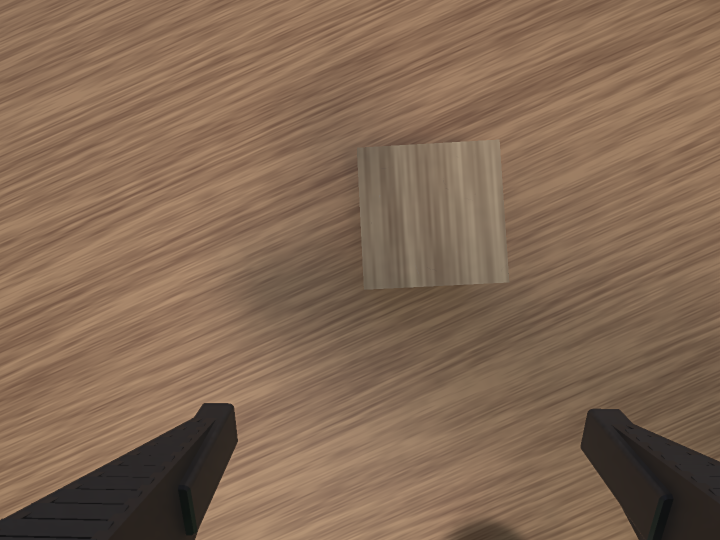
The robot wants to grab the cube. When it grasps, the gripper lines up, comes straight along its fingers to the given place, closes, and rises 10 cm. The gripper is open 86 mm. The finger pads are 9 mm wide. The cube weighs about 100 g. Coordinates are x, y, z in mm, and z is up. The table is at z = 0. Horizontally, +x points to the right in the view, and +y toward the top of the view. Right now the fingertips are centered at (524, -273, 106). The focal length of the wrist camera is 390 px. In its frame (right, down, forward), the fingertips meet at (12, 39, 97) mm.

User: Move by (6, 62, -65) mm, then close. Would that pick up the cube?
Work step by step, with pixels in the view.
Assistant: Open fingertips: (304, 222) and (508, 222)
Their height above the table: 41 mm
Way in: clear.
The fingers overlap it by 17 mm from their tips.
Width at the pads: 54 mm
Once gripped, the pads press on it head-on.
Weight: about 100 g
Center of mass: (422, 225)
The pads can hold that.
Answer: Yes
